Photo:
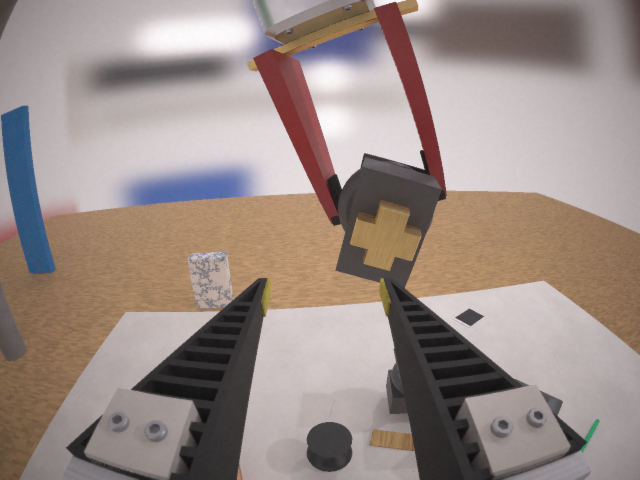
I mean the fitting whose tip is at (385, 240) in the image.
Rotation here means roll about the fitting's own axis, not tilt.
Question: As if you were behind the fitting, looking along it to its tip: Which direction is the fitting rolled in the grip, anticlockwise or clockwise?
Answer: anticlockwise

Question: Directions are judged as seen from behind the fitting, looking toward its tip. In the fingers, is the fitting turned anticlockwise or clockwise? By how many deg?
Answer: anticlockwise, 32°

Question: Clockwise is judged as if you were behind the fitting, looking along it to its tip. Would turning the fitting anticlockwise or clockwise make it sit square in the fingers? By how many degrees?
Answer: clockwise, 32°
